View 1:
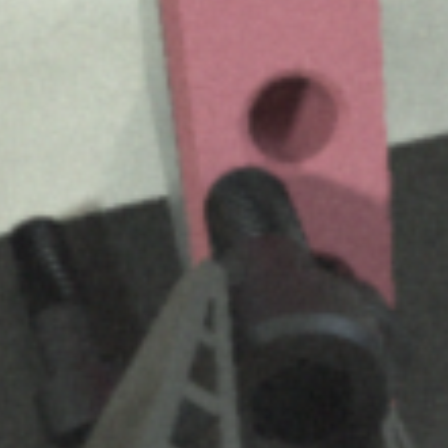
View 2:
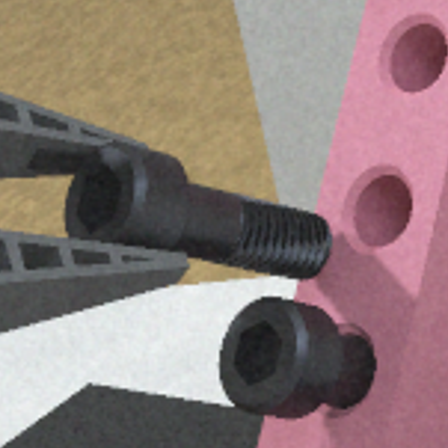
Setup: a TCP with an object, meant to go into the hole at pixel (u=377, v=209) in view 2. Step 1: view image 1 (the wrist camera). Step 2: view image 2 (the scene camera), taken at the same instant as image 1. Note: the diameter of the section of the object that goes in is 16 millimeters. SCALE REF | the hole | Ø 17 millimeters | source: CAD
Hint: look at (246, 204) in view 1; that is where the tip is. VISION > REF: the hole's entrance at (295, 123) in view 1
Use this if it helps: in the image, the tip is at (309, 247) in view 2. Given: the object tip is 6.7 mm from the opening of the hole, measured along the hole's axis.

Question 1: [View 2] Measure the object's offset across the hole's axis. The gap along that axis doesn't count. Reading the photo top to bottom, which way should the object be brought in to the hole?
Toward the top
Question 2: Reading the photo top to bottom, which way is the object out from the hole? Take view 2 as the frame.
Toward the bottom
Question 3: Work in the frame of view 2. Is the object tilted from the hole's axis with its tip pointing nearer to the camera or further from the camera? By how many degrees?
nearer, 4.0°
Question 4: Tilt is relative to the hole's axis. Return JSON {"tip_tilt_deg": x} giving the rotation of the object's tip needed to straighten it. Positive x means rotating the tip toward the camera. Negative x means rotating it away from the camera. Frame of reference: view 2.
{"tip_tilt_deg": -4.0}
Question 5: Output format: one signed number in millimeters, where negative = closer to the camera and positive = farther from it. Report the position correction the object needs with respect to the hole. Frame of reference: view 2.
-10.2
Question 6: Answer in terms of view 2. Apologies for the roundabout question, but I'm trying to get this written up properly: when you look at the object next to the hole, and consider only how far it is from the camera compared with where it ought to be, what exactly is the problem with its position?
It's too far from the camera
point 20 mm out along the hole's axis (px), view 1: (323, 159)
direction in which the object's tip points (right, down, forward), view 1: [-0.15, -0.45, 0.88]
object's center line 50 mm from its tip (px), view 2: (138, 208)
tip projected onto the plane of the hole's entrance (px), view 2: (328, 252)
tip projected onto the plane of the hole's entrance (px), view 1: (239, 191)
